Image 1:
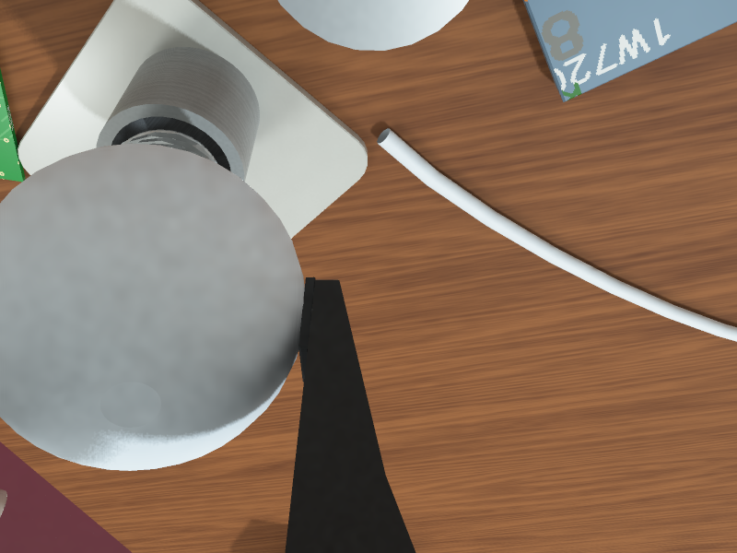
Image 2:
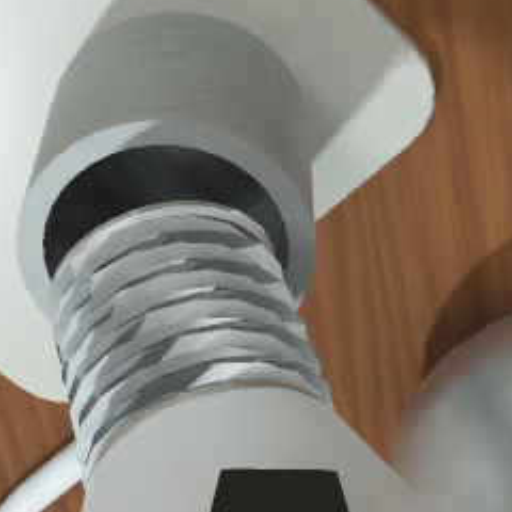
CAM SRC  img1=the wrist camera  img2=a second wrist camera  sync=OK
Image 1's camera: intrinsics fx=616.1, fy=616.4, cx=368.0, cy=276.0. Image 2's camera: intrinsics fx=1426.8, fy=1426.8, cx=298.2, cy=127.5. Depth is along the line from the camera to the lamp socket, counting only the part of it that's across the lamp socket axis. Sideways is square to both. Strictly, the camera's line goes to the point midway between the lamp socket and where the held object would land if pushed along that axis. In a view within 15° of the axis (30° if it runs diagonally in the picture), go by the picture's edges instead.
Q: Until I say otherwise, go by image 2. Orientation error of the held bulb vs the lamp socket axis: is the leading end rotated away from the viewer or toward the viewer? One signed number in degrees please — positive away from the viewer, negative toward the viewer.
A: -12
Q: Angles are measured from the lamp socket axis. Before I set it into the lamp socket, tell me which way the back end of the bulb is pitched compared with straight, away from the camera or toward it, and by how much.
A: Away from the camera by 12°
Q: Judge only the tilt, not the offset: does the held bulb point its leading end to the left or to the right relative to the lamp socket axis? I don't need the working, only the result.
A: left
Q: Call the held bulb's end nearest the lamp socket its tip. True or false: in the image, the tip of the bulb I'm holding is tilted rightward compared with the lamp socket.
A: False
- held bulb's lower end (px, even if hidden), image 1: [166, 183]
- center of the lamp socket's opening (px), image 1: [171, 170]
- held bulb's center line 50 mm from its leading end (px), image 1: [149, 288]
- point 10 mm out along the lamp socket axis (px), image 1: [161, 195]
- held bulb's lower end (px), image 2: [162, 279]
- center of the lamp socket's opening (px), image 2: [166, 251]
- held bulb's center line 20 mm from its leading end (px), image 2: [204, 426]
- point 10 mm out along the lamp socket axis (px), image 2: [160, 303]
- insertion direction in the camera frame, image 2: [-0.02, -0.48, 0.88]
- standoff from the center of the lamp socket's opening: 5 mm
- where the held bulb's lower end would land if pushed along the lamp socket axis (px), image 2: [165, 252]
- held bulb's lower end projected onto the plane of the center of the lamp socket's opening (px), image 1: [171, 170]
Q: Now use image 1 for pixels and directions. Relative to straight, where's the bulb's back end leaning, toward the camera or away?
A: It's leaning toward the camera.
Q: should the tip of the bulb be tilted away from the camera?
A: no
